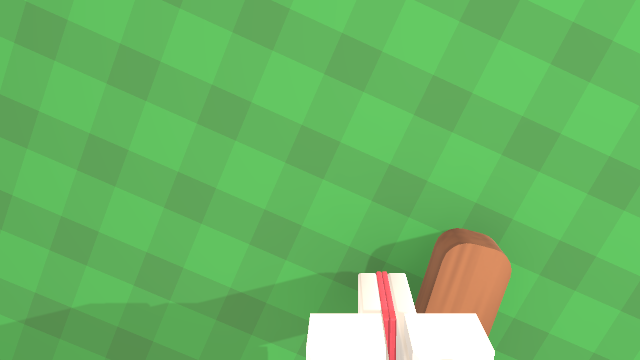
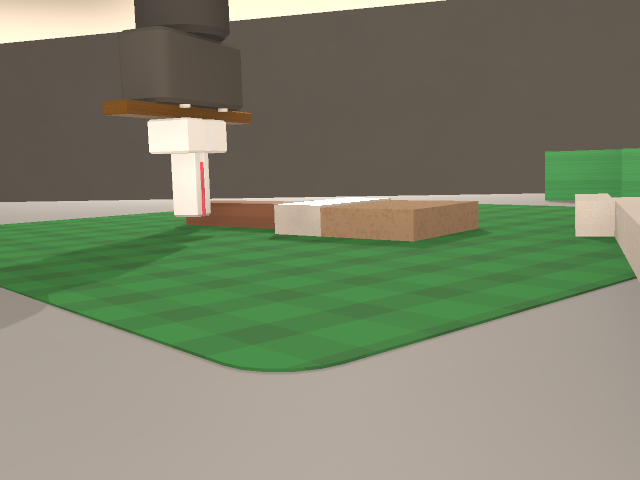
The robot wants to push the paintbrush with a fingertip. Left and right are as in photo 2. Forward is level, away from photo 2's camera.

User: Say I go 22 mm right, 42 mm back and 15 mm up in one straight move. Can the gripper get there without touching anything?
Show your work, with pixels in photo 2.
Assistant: Path of the gripper's tip: (192, 216) to (223, 187)
Height above the table: 6 mm to 21 mm
Nothing is in the way.
Answer: Yes
